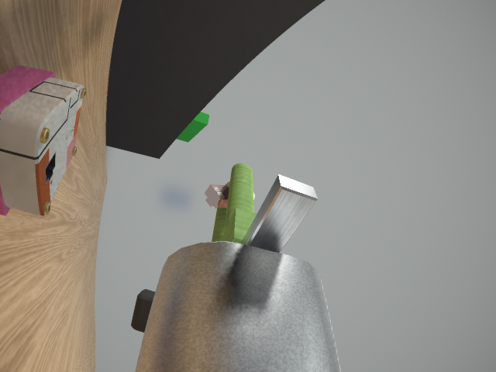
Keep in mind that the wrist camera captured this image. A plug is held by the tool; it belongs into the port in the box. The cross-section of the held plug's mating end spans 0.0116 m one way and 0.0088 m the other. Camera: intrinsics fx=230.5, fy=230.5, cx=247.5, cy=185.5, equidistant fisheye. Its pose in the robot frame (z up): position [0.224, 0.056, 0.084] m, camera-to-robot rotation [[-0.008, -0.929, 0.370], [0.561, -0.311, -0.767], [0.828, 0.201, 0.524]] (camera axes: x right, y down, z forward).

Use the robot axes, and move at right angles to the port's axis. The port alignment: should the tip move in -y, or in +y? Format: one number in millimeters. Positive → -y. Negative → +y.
-3
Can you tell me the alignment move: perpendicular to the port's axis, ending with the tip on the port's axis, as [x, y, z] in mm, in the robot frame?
[-4.3, 2.6, 0.0]
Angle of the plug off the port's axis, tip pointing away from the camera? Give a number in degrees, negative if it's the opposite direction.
-25
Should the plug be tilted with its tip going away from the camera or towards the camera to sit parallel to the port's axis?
Away
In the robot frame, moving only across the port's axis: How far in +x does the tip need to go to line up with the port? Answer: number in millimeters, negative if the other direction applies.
-4
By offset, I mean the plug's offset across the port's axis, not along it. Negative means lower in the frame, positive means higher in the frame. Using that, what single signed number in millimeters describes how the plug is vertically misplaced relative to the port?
+3 mm
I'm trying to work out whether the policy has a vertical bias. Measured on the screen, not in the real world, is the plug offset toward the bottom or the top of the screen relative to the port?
Top
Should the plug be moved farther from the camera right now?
No
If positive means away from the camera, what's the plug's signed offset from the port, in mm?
+4 mm
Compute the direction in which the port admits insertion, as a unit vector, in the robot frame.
[0.00, 0.00, -1.00]
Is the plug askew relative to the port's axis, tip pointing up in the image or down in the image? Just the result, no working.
Down
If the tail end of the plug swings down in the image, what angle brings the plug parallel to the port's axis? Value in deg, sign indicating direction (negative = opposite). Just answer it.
8
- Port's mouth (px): (50, 167)
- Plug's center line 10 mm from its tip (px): (224, 196)
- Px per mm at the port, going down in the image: 2.3
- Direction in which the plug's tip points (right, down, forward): [-0.55, -0.03, -0.83]
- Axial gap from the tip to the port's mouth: 84 mm
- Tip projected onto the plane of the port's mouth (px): (54, 161)
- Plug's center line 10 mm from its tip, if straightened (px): (228, 199)
